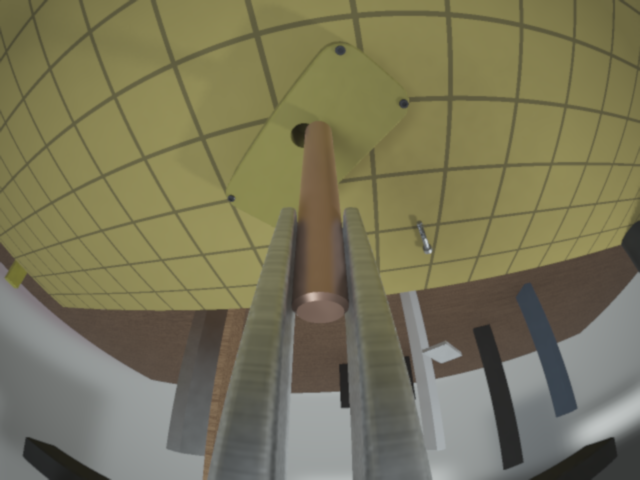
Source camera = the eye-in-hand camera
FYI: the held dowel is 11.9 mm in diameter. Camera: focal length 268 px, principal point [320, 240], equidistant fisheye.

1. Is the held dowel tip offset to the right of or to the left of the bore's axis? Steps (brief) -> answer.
Leading end at [318, 131], bore at [304, 135]
Gap along the axis ≈ 2.2 mm
Pushed straight in, it lands at [318, 130]
Its miss has a component of 13.8 px right
Scale that way ≈ 2.15 px/mm
Offset = 13.8 / 2.15 = 6.4 mm
Answer: right

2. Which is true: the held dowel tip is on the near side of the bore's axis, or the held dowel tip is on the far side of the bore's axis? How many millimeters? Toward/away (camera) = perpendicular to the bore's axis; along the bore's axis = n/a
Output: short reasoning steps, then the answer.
Leading end at [318, 131], bore at [304, 135]
Gap along the axis ≈ 2.2 mm
Pushed straight in, it lands at [318, 130]
Its miss has a component of 6.4 px to the near side
Scale that way ≈ 1.94 px/mm
Offset = 6.4 / 1.94 = 3.3 mm
Answer: near side, 3.3 mm

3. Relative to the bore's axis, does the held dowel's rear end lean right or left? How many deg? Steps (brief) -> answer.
Leading end at [318, 131]
50 mm back along its center line: [319, 195]
If it were straight, that would be at [318, 193]
The difference has a component of 1.1 px right
At about 3.31 px/mm, that's 1.1 / 3.31 = 0.3 mm
Its rear end leans asin(0.3 / 50) = 0° that way
Answer: 0°

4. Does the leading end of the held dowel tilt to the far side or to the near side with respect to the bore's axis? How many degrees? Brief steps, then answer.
If it were straight, the held dowel would be seen about 22° from end-on
It's seen about 23° from end-on
Its rear end leans 23 - 22 = 1° to the far side, so its leading end points to the near side
Answer: near side, 1°
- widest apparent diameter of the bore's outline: 28 px
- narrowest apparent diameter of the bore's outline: 25 px
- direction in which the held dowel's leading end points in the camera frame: [-0.01, -0.71, 0.70]
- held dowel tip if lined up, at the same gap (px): [304, 137]
